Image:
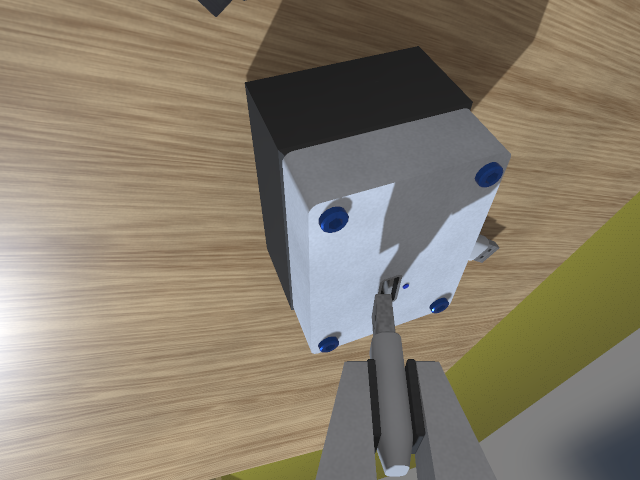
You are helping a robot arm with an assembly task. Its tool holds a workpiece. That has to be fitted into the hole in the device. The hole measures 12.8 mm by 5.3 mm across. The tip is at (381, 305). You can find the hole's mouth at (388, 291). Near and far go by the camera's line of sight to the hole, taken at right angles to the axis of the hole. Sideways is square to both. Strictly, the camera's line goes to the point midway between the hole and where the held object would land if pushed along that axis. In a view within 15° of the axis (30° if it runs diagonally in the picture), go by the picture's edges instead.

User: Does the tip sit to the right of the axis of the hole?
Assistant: no
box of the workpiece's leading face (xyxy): [371, 293, 391, 316]

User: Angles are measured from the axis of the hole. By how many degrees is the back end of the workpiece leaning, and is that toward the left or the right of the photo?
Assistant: 19°, toward the left.

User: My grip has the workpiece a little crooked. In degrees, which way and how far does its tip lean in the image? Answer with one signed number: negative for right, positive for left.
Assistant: -19°
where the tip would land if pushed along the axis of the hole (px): (375, 295)
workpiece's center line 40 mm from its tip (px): (395, 453)

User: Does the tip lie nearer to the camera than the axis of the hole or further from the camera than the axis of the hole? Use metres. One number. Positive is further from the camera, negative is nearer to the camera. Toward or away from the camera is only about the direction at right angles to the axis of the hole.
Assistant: -0.001

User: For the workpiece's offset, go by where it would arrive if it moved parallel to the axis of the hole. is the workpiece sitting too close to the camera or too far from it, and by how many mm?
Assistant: too close to the camera, 1 mm
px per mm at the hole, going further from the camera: 1.6

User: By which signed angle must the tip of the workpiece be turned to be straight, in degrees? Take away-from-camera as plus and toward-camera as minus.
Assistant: -9°
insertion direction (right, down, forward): [-0.36, -0.73, 0.58]
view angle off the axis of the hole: 63 degrees
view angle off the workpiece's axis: 58 degrees
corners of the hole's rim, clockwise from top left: (382, 281), (399, 276), (394, 300), (378, 305)

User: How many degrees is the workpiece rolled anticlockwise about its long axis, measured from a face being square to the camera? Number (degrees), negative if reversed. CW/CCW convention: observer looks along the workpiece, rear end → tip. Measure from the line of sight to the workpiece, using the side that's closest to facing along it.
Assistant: -8
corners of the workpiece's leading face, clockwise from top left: (375, 293), (391, 293), (386, 316), (371, 316)
